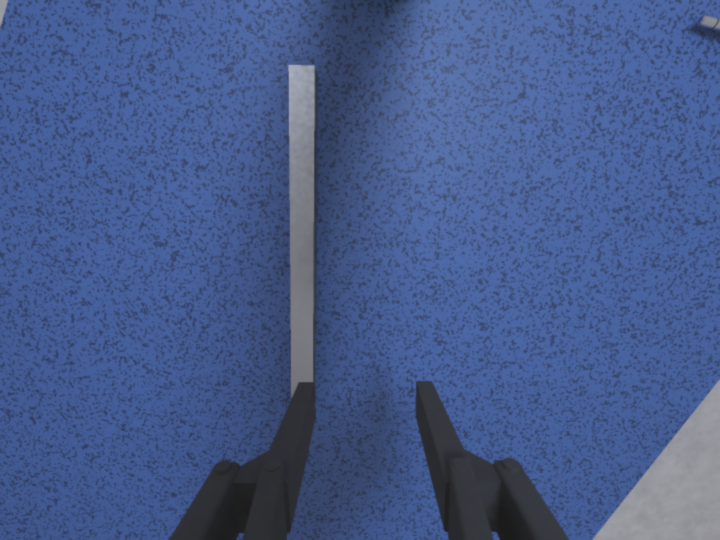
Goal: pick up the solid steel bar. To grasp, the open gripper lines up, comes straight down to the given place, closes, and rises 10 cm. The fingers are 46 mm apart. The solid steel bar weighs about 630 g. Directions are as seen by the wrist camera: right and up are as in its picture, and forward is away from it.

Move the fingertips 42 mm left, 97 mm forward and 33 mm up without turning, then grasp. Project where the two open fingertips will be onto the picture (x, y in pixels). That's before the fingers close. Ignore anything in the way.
(274, 306) and (337, 305)

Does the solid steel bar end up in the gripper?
No

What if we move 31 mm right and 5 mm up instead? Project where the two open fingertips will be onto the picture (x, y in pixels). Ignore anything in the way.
(382, 389) and (482, 388)

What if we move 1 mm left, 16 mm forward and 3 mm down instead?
(317, 393) and (409, 392)

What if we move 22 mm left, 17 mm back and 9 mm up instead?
(256, 393) and (368, 392)

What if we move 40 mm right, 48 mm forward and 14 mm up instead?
(392, 346) and (470, 345)

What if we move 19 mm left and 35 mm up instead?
(273, 323) and (373, 321)

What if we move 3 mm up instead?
(315, 394) and (415, 393)

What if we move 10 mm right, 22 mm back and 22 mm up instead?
(333, 365) and (449, 364)

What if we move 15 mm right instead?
(347, 399) and (447, 398)
